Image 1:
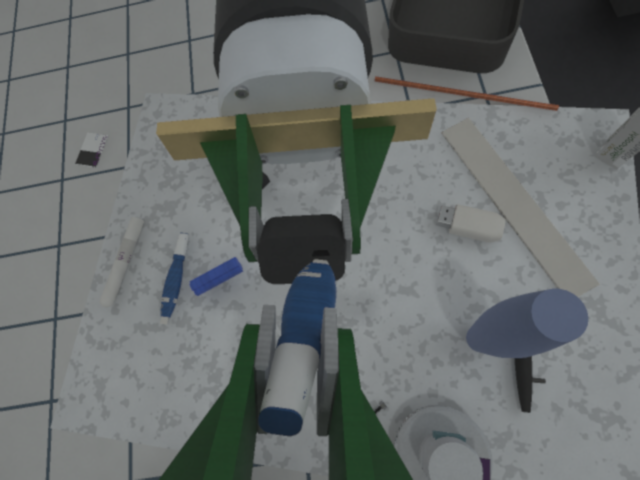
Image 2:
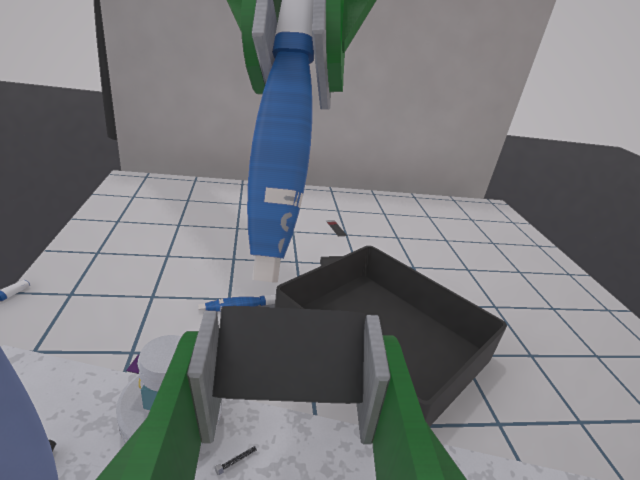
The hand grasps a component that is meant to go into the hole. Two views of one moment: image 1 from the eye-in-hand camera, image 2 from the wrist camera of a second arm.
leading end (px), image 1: [320, 262]
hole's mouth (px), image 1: [320, 253]
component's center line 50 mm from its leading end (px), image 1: [297, 355]
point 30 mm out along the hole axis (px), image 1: [319, 311]
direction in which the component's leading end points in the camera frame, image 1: [0.09, -0.31, 0.95]
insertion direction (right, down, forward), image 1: [0.01, -0.48, 0.88]
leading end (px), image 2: [263, 281]
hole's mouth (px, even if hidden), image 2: [261, 310]
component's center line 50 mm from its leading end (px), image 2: [294, 43]
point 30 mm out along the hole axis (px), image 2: [272, 170]
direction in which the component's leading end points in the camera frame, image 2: [-0.12, 0.99, -0.08]
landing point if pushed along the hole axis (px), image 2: [261, 310]
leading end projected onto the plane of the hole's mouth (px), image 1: [320, 253]
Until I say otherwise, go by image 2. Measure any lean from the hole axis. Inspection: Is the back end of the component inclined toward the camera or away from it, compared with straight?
The back end is inclined 11° toward the camera.
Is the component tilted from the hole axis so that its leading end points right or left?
left
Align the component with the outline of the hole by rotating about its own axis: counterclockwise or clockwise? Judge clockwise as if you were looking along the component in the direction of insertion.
counterclockwise
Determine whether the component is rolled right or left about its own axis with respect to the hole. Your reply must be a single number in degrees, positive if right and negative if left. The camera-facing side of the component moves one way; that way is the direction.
-8
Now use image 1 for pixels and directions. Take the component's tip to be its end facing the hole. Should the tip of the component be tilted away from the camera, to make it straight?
No
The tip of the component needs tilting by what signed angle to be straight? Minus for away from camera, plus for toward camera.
+10°
